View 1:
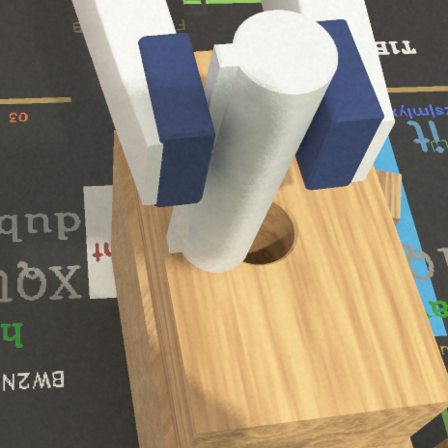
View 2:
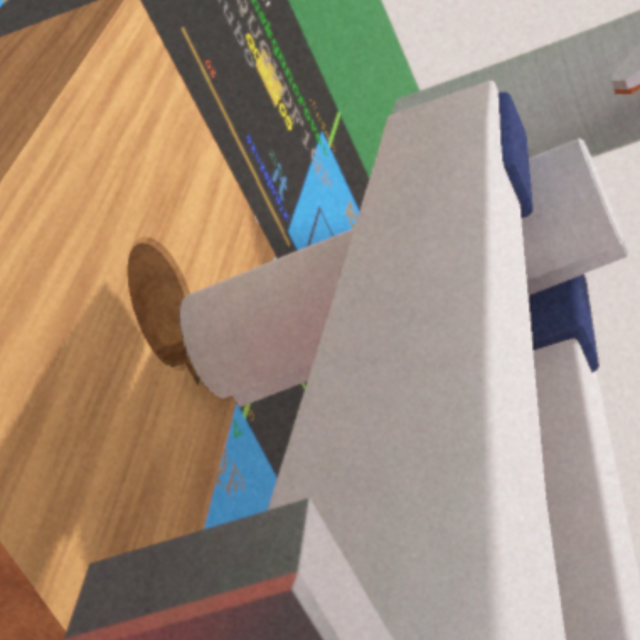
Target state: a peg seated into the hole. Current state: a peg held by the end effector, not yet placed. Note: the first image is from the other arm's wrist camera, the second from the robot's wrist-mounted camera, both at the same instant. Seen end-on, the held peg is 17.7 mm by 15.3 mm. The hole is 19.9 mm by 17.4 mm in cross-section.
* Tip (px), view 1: (213, 241)
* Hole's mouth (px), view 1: (255, 228)
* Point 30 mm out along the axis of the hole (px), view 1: (285, 140)
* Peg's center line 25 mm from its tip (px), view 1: (237, 178)
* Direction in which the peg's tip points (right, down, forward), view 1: [-0.08, 0.40, 0.91]
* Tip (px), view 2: (205, 346)
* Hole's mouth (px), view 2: (164, 303)
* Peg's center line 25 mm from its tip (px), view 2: (368, 282)
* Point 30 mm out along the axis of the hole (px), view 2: (369, 234)
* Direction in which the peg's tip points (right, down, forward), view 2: [-0.92, 0.37, 0.11]
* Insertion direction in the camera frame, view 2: [-0.93, 0.32, 0.16]
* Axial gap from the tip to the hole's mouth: 1 mm
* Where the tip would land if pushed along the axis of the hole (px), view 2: (200, 348)
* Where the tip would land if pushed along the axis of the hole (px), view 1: (213, 242)
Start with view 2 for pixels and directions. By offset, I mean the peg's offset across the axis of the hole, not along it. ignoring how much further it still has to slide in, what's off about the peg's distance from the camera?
it's too far
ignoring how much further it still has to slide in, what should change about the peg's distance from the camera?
make it closer
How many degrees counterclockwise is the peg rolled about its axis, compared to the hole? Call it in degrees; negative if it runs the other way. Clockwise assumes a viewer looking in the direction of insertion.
1
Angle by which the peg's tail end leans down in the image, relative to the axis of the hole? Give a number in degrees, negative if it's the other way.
-3
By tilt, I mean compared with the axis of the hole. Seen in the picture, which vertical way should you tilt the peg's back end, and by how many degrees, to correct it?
Down, 3°
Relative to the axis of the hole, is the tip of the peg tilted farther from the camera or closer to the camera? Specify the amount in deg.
3° closer
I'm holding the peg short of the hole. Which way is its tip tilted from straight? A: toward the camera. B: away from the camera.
A
